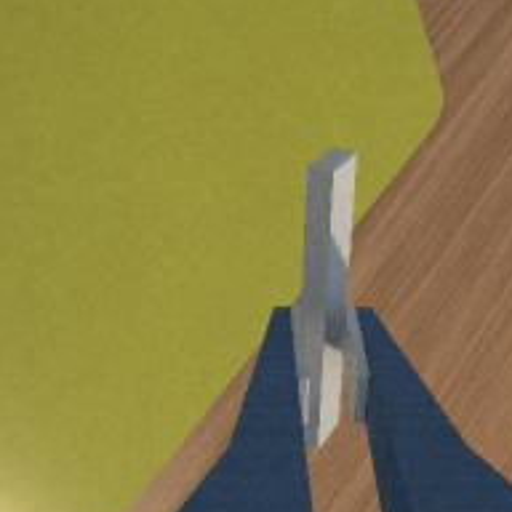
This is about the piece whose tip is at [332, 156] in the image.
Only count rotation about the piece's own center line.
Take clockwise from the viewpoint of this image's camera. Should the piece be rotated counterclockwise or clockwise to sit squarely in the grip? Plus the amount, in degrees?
counterclockwise, 31°

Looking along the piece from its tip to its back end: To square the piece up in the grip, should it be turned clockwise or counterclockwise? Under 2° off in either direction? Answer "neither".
counterclockwise
